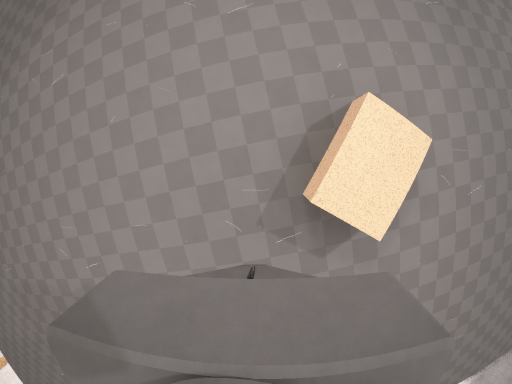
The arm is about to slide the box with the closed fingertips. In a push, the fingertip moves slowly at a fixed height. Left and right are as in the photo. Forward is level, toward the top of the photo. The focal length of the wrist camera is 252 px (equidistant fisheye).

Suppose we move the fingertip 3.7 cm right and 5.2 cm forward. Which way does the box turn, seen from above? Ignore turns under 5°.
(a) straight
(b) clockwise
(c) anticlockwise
b

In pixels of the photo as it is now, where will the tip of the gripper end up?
[322, 180]

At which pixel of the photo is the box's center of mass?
[368, 166]

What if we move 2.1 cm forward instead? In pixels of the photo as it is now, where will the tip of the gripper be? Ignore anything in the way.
[254, 235]

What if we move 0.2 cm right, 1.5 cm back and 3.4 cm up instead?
[255, 324]

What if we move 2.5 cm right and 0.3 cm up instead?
[297, 270]

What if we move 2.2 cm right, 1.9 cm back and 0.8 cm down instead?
[289, 288]

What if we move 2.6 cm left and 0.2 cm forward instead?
[212, 263]

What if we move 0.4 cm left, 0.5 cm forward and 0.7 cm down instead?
[248, 256]
